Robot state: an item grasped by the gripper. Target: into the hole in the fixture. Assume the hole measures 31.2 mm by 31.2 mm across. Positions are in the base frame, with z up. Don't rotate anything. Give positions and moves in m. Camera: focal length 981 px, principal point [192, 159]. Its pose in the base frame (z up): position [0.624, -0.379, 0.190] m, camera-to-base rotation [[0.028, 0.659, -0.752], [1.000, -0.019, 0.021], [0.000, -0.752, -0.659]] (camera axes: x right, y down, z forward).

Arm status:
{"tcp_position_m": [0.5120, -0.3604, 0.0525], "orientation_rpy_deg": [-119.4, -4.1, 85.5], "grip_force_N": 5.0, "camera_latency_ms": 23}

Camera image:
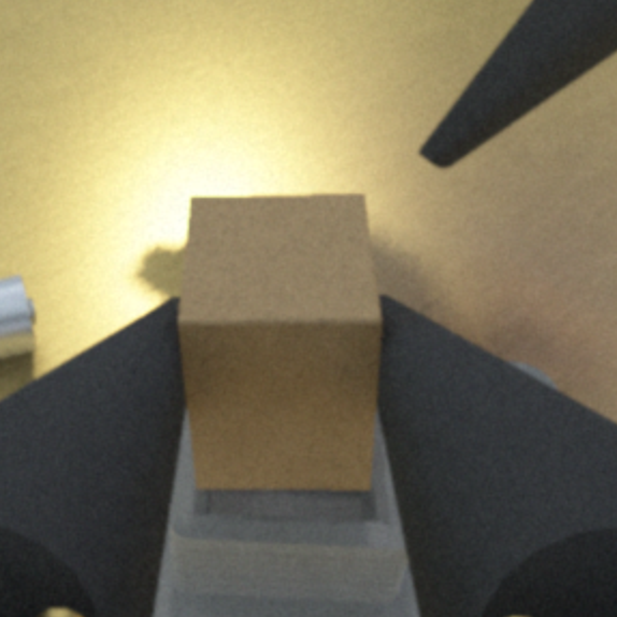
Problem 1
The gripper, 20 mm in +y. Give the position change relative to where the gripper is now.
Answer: [0.0000, 0.0200, 0.0000]
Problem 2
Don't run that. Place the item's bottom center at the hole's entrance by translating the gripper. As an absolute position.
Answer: [0.5088, -0.3578, 0.0422]
